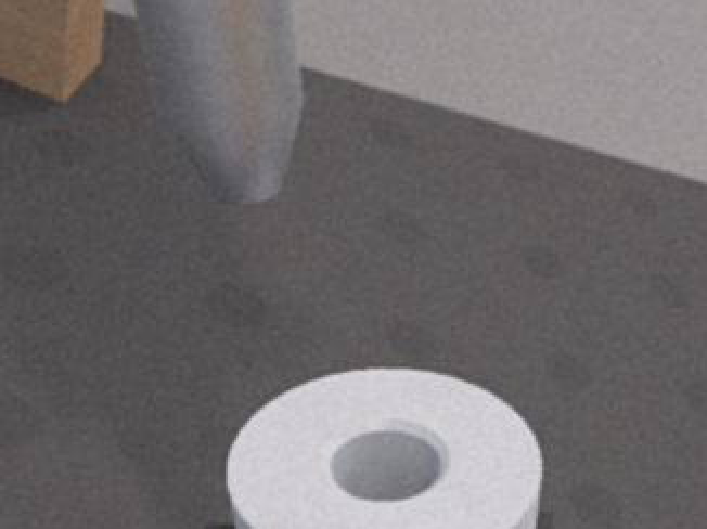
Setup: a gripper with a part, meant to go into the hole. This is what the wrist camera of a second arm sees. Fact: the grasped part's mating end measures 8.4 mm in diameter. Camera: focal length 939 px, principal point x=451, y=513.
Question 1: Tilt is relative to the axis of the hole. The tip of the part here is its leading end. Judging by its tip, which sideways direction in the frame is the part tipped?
Right
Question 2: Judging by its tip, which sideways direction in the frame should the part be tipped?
Left
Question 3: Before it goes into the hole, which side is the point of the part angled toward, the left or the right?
It's angled toward the right.
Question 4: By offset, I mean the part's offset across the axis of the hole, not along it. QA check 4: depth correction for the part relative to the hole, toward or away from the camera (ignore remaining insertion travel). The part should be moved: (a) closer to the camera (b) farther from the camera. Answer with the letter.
a
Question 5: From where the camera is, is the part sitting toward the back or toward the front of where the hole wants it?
back
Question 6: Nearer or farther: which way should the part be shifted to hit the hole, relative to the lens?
Nearer
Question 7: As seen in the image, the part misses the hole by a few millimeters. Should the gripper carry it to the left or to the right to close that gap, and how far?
To the right, 7.9 mm
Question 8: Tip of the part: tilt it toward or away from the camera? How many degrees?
Away, 7°
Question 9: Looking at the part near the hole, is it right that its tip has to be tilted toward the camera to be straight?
No
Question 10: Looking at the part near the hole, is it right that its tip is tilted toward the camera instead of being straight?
Yes
